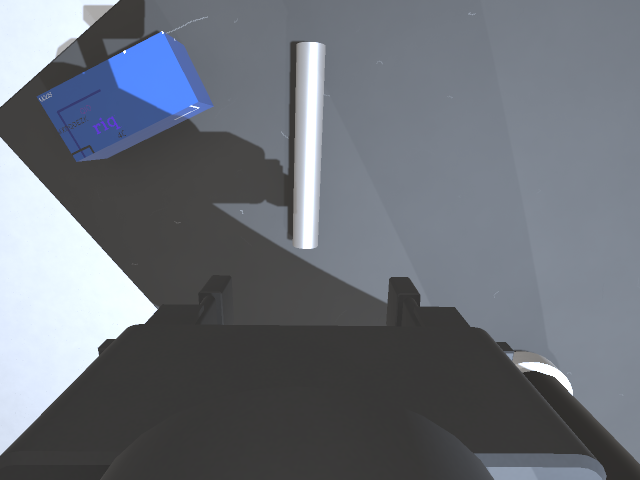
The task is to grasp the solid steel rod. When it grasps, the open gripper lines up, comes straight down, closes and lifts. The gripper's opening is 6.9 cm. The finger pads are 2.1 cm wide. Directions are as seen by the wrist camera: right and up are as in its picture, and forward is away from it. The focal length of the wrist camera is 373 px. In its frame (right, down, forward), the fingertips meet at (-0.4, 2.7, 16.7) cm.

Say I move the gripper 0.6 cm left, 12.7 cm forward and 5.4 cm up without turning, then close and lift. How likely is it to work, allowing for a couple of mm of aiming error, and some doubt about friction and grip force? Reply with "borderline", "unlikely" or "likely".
borderline

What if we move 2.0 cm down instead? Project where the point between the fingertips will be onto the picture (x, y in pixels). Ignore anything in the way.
(309, 344)

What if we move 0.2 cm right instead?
(314, 300)
